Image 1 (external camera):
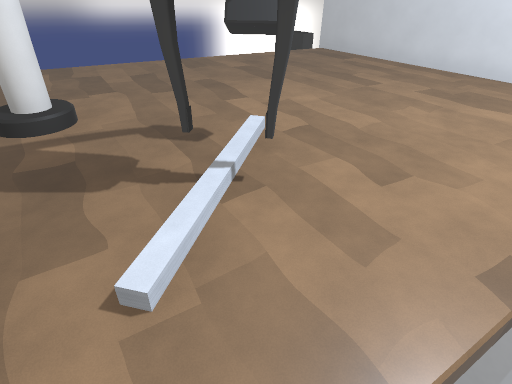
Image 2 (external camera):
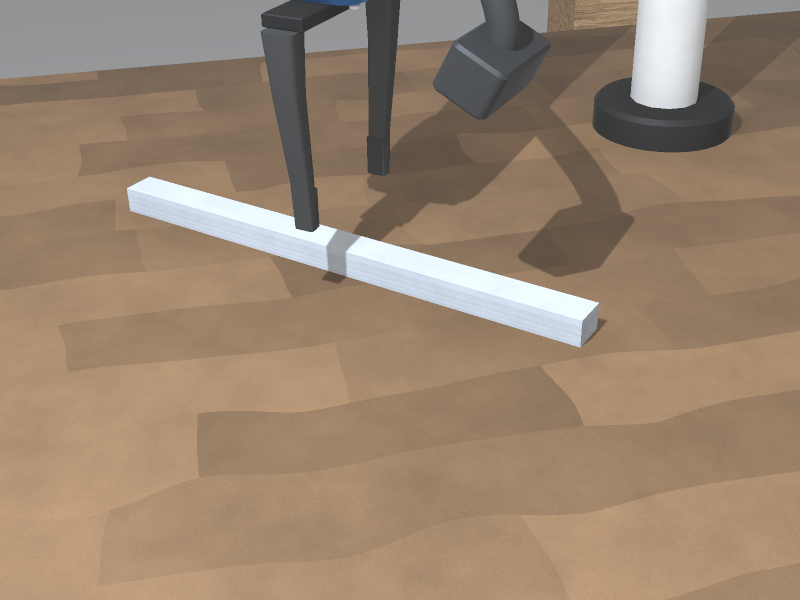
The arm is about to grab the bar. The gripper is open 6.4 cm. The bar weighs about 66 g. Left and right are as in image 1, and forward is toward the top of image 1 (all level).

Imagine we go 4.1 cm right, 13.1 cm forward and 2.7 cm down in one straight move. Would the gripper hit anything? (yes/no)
no
